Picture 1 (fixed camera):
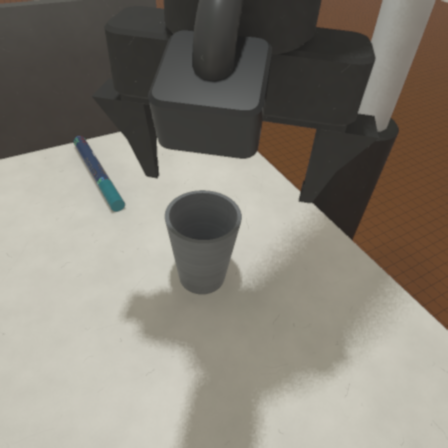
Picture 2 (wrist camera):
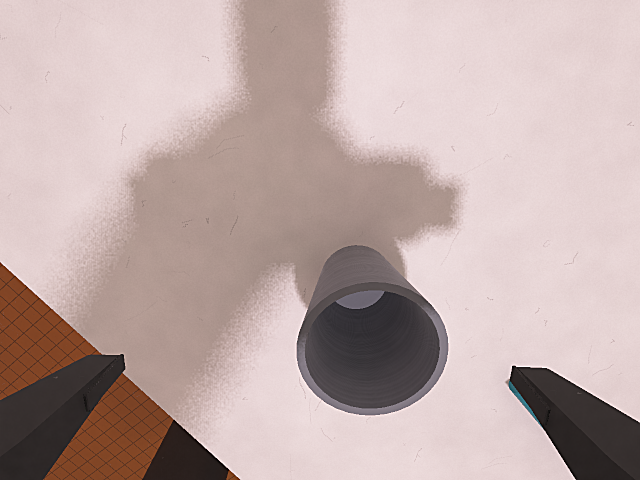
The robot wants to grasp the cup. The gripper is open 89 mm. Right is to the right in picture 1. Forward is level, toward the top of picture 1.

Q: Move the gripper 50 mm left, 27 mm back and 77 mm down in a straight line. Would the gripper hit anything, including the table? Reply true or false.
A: false
